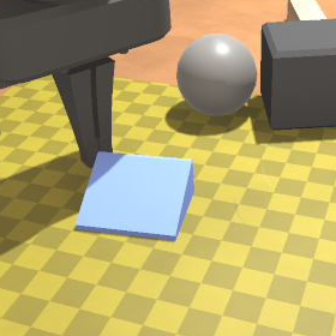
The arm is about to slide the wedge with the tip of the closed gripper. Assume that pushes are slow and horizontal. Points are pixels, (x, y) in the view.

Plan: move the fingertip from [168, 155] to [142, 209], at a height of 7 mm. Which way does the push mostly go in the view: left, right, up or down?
down

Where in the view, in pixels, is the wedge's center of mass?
[138, 192]

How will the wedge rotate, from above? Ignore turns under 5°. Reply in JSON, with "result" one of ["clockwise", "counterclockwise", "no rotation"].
{"result": "clockwise"}
